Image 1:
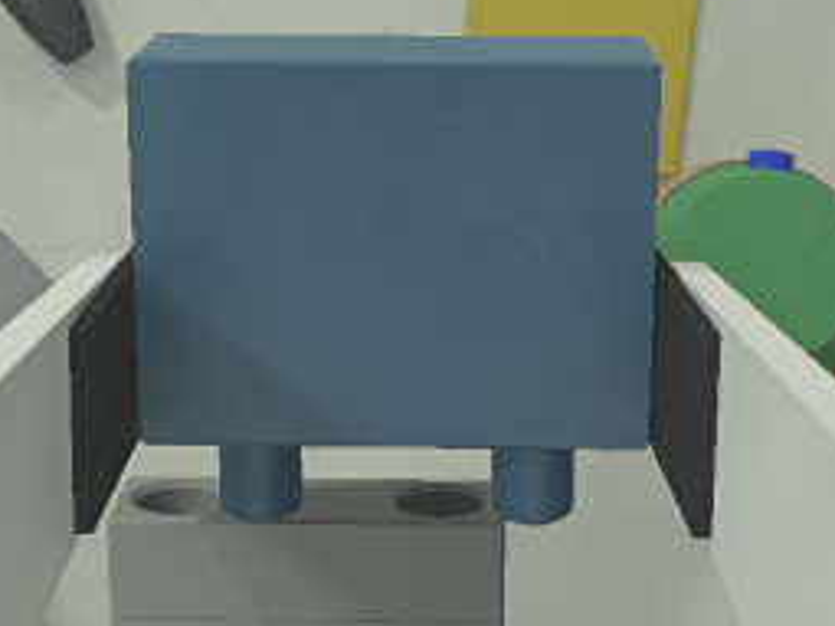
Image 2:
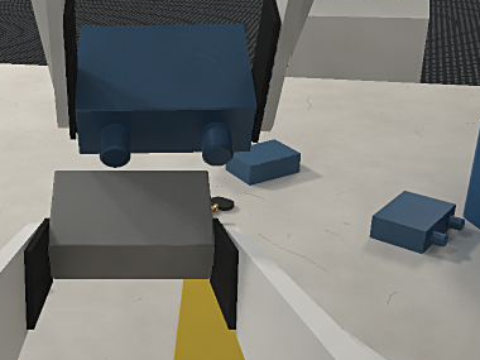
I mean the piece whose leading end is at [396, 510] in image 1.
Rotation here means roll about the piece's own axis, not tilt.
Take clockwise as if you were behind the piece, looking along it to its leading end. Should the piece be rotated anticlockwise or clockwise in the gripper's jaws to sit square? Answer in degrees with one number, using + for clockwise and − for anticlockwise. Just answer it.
-2

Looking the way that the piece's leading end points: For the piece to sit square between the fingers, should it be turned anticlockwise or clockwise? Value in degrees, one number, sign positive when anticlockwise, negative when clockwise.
2

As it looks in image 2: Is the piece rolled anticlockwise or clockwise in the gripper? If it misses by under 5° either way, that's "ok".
ok

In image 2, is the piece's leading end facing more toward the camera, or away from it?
Toward

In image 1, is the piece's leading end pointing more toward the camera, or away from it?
Away
